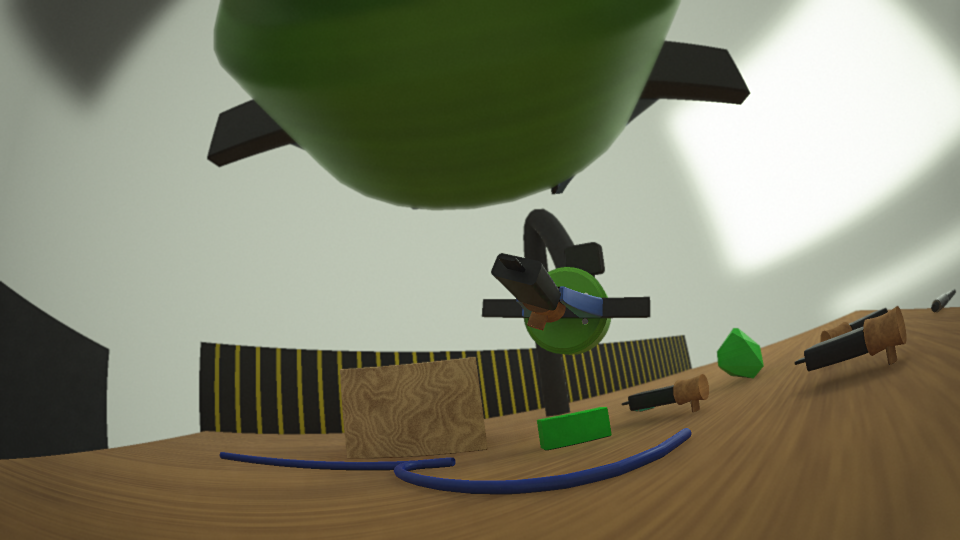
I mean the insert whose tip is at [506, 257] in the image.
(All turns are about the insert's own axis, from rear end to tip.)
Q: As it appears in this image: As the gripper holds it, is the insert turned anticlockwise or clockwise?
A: Clockwise
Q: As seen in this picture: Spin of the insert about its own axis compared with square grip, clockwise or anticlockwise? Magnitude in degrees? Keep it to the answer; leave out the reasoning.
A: 15 degrees clockwise
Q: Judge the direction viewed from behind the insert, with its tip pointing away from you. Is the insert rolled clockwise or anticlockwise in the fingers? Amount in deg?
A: 15 degrees anticlockwise
